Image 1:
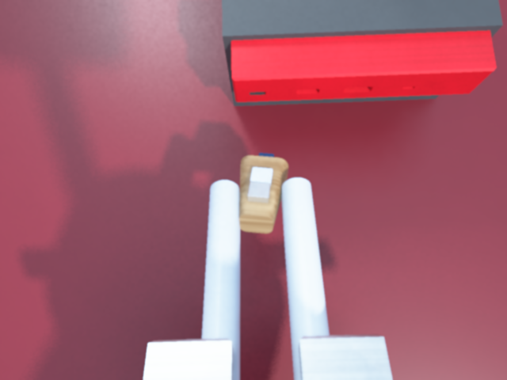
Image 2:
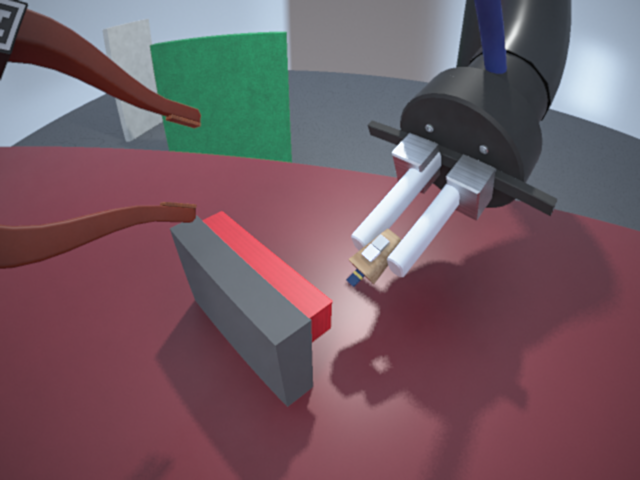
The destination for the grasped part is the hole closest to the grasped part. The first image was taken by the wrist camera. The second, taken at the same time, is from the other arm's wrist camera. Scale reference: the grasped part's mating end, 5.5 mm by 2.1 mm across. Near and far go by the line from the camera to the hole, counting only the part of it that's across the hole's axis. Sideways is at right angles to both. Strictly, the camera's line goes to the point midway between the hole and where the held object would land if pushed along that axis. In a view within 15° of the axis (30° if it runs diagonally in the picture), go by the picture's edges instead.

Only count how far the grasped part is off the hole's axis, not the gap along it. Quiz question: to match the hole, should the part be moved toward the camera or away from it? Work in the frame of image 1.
Toward it
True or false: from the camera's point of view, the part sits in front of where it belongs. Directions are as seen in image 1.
False
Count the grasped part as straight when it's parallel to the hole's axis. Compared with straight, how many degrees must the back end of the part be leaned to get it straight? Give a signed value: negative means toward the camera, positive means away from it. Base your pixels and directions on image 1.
+32°
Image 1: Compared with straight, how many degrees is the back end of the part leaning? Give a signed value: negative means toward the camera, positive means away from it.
-32°
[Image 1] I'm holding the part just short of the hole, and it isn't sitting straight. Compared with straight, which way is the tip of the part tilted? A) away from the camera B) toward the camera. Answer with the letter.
A
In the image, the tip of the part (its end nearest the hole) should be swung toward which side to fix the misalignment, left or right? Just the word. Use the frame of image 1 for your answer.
left
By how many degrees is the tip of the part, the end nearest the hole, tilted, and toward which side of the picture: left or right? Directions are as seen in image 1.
7° to the right
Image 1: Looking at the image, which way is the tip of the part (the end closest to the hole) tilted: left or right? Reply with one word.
right
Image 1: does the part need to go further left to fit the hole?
yes
